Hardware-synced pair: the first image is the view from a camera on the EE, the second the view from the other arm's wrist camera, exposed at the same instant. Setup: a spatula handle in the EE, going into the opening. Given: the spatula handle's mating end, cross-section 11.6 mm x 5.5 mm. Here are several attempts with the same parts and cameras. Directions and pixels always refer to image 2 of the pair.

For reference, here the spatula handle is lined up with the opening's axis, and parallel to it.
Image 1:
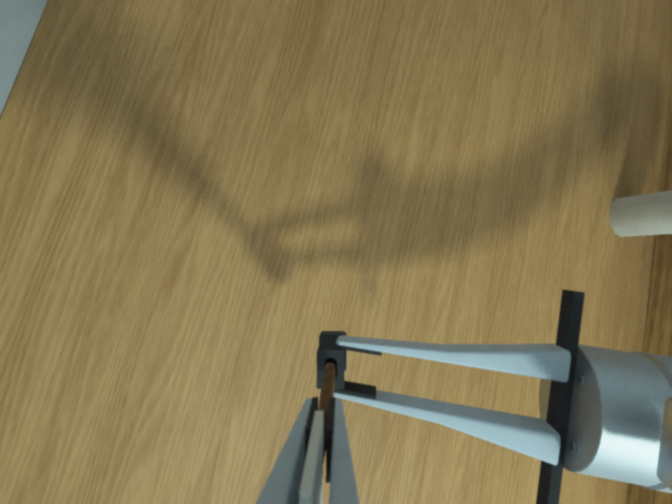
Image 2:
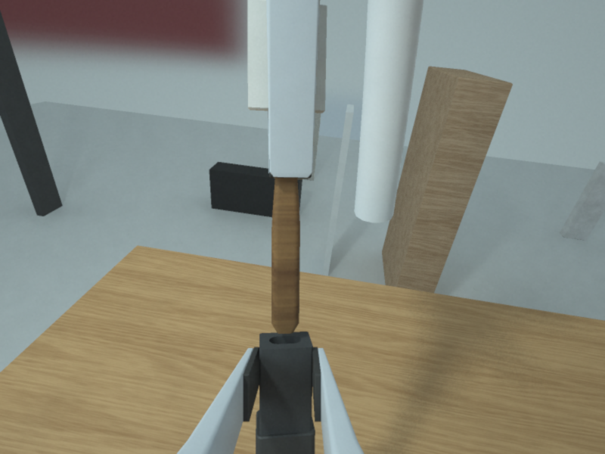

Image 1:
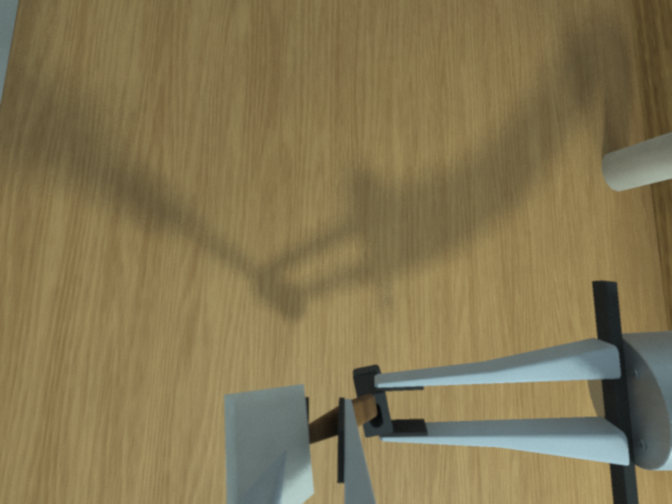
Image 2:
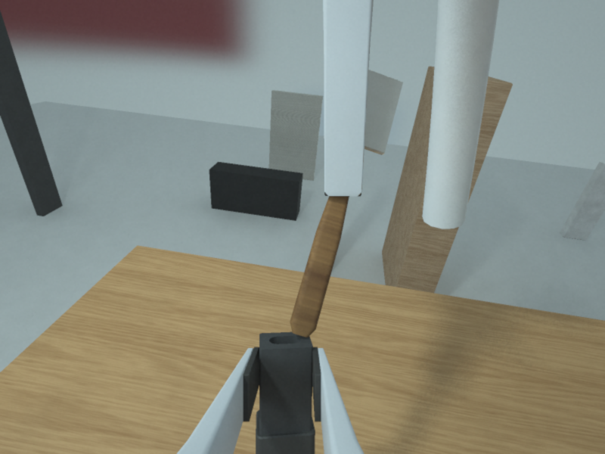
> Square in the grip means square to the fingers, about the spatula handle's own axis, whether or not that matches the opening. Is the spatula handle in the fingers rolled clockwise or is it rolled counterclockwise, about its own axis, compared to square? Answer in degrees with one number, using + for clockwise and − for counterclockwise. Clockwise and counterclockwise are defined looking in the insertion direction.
-9
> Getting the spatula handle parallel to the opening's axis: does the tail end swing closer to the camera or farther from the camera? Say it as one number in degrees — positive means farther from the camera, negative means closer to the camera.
-16
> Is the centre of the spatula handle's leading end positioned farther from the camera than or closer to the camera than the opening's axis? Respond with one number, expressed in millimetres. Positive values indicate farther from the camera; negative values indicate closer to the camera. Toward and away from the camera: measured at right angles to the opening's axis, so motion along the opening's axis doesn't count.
1.0
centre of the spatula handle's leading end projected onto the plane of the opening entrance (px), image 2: (300, 338)

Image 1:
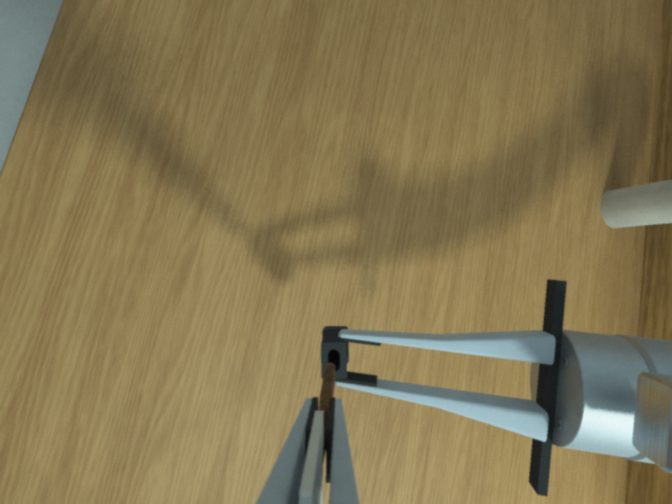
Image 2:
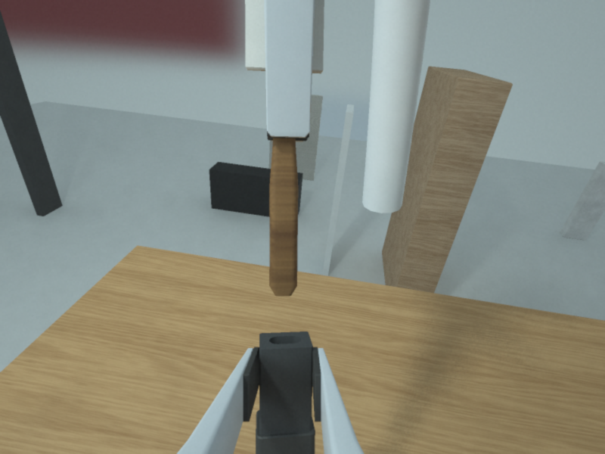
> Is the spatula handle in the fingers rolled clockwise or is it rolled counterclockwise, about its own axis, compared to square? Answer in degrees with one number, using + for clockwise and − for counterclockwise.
0
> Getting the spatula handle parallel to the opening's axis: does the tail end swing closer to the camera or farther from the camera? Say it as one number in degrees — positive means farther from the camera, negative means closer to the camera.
0
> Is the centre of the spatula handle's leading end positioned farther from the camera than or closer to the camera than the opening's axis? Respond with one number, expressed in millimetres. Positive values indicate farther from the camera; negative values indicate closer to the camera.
1.4
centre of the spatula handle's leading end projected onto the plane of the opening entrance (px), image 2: (283, 338)

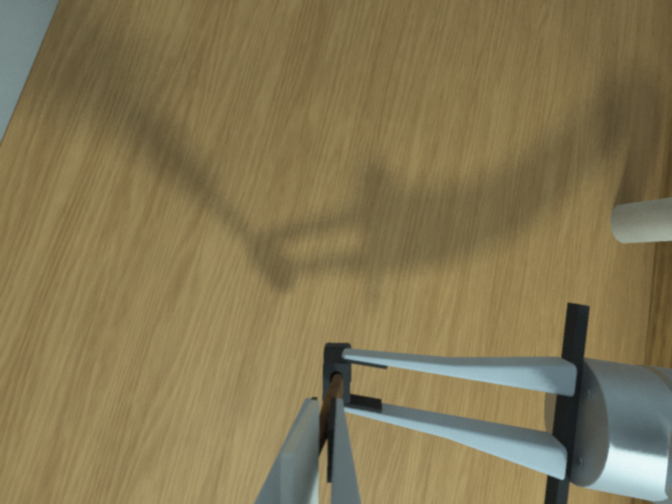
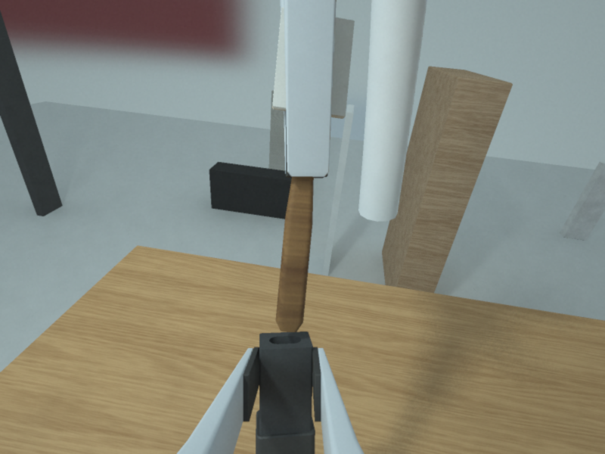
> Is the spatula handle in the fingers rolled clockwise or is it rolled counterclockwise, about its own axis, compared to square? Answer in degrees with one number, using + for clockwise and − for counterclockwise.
-1
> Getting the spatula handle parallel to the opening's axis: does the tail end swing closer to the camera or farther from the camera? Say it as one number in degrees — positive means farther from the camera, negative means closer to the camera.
-4
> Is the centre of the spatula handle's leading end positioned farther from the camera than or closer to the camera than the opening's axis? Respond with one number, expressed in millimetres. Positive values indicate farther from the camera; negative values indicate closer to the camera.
-1.2
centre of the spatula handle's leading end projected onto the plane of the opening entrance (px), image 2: (288, 341)

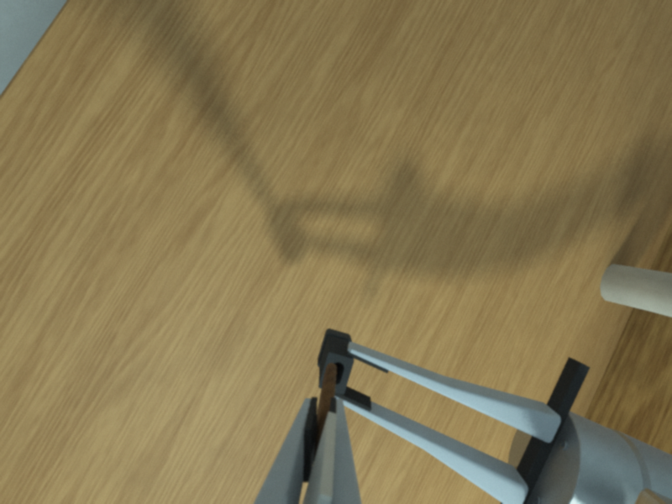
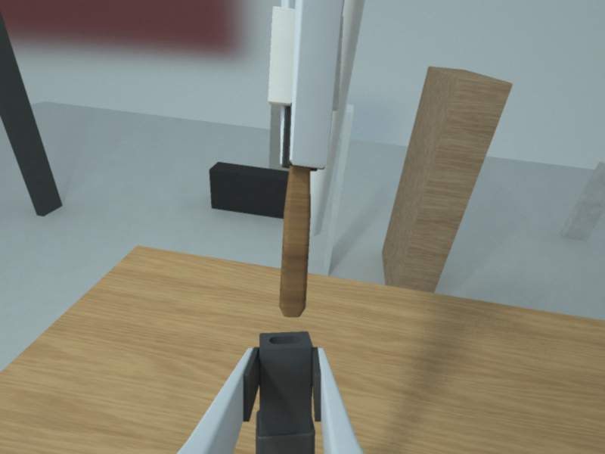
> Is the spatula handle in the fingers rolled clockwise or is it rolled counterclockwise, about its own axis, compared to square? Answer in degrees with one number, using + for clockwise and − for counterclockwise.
15
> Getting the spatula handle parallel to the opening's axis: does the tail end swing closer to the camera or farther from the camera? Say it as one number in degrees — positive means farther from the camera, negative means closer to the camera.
-4
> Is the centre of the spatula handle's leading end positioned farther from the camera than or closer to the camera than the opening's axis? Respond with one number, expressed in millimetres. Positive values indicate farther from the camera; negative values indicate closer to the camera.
5.0
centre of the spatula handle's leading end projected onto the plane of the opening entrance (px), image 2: (291, 334)

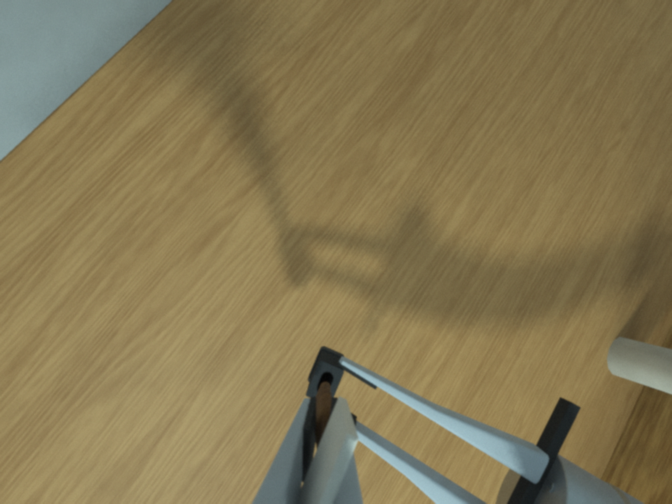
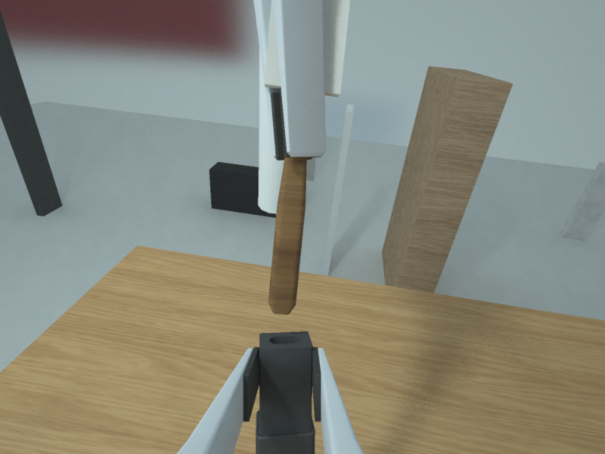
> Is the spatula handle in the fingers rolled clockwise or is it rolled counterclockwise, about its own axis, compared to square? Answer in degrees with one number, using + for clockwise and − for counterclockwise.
23
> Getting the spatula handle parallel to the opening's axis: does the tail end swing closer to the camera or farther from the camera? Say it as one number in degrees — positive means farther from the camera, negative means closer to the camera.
-1
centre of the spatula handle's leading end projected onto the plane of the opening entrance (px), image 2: (281, 339)
